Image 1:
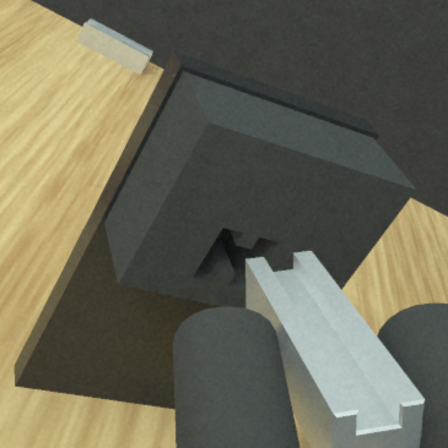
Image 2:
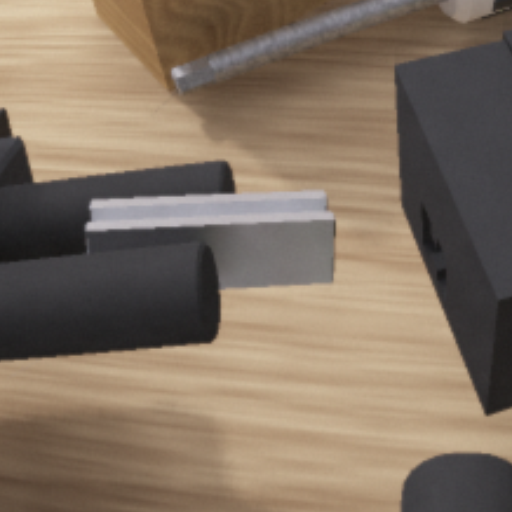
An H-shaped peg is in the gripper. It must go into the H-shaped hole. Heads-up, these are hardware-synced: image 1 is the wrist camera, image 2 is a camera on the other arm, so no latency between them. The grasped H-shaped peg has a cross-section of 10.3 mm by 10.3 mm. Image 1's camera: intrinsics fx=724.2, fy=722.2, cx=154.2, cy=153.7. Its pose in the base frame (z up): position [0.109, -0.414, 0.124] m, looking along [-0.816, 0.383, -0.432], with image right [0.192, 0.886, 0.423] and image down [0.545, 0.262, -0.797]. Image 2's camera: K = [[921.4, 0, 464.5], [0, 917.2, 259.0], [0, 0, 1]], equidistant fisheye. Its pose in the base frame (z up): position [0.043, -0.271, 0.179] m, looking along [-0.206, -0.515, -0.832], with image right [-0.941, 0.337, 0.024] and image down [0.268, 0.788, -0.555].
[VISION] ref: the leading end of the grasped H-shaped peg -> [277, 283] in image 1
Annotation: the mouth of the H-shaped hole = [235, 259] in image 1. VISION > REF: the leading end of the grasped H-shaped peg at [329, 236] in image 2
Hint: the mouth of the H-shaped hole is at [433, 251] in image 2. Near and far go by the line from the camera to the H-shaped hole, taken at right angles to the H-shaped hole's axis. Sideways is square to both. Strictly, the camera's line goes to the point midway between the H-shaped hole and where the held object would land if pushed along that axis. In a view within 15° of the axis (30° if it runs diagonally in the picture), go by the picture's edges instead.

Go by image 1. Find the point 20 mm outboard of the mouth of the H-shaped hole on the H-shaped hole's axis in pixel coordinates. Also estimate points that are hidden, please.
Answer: [272, 345]
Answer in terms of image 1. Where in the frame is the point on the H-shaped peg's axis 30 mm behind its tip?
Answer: [358, 414]
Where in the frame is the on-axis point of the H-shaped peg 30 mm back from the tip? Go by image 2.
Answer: [125, 245]
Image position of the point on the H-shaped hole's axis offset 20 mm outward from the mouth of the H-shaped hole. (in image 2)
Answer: [310, 286]
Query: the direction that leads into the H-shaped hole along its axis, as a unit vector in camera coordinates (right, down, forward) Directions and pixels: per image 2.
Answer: [0.94, -0.27, 0.21]
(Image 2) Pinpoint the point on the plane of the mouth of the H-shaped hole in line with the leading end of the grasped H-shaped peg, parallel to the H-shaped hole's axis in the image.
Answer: [429, 208]
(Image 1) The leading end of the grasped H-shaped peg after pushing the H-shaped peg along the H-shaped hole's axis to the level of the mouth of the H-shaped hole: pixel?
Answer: [248, 221]
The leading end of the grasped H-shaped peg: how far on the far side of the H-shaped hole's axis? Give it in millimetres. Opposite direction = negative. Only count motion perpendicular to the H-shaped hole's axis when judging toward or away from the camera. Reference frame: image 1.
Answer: -7.3
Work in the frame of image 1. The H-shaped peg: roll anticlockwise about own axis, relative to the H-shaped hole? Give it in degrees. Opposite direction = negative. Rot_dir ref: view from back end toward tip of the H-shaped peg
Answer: +27
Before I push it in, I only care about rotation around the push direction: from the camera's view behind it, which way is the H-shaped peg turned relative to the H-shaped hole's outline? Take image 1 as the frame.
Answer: Counterclockwise
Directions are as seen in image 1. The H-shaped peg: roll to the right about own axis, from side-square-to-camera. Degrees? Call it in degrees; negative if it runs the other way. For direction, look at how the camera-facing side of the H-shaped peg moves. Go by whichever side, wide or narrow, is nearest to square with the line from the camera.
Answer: +27
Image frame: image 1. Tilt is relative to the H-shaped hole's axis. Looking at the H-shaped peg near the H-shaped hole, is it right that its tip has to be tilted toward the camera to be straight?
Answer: Yes
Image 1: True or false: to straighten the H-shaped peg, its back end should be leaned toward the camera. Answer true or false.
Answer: false
